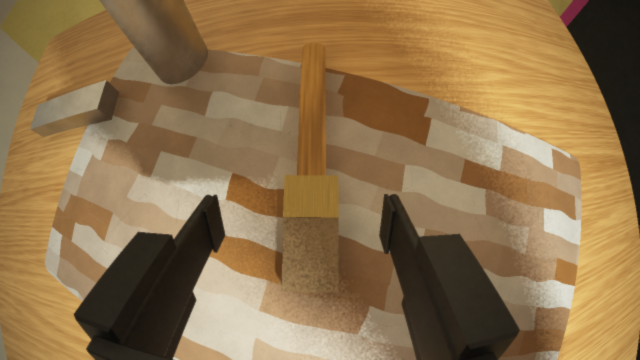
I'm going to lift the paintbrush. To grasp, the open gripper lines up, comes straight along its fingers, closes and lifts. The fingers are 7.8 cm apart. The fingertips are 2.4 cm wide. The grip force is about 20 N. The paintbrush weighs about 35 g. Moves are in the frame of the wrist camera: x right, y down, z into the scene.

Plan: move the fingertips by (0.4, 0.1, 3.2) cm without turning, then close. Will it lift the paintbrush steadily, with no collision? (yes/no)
yes
